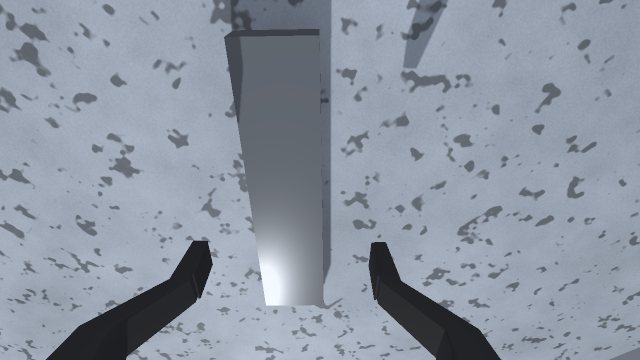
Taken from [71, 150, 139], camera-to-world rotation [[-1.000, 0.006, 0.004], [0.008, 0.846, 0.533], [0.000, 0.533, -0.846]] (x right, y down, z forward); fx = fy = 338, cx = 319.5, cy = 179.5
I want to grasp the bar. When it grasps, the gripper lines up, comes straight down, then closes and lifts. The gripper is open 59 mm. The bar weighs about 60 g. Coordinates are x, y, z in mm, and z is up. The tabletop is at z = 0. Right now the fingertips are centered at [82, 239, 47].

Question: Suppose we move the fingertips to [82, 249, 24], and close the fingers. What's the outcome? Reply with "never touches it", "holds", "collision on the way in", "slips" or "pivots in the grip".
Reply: never touches it

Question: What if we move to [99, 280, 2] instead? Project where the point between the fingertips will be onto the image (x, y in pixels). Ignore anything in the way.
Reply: [269, 248]

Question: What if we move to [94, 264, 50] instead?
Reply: [264, 302]

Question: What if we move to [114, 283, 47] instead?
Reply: [224, 325]

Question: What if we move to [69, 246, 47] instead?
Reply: [325, 266]

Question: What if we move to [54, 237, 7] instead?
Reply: [356, 188]

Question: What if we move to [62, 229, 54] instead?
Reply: [346, 244]
